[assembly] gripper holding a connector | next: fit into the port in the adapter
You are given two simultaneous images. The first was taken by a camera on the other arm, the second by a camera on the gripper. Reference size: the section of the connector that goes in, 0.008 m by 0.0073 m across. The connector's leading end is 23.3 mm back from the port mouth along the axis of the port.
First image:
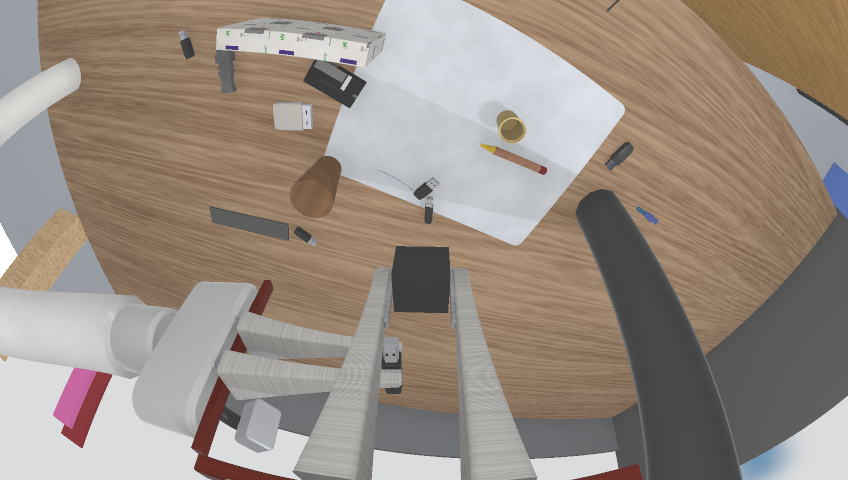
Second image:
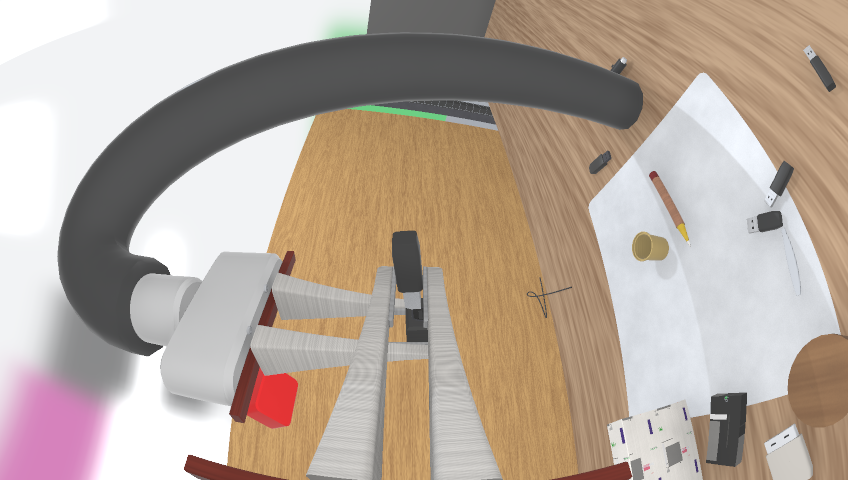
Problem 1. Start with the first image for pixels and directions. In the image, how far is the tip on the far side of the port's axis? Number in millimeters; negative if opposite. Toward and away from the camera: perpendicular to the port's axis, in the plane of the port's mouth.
-3
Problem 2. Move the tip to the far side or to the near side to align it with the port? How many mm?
3 mm to the far side
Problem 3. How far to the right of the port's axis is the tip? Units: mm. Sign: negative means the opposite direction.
-14
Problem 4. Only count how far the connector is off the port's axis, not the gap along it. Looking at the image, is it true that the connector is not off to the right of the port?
Yes
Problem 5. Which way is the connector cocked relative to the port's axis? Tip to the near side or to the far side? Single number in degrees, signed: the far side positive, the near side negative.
5.4
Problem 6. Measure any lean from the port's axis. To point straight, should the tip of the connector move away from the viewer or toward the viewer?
toward
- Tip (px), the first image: (390, 341)
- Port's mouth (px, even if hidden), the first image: (418, 302)
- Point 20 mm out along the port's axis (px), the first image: (418, 331)
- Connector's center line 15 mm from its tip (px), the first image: (391, 361)
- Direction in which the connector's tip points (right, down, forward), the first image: [0.01, -0.89, -0.45]
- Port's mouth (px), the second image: (420, 314)
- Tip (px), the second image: (413, 303)
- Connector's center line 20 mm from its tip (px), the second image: (408, 271)
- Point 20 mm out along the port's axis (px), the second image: (421, 287)
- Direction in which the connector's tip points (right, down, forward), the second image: [0.07, 0.81, 0.58]
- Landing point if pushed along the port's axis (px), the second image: (413, 334)
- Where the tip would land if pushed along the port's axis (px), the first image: (386, 308)
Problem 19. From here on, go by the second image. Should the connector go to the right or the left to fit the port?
It should go to the right.
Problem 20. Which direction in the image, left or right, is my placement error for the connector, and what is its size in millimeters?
Left, 4 mm
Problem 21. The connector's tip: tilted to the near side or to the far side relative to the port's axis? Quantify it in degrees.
0.5 degrees to the far side
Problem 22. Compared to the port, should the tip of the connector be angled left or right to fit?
Left.
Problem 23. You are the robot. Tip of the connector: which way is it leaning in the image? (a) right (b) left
a
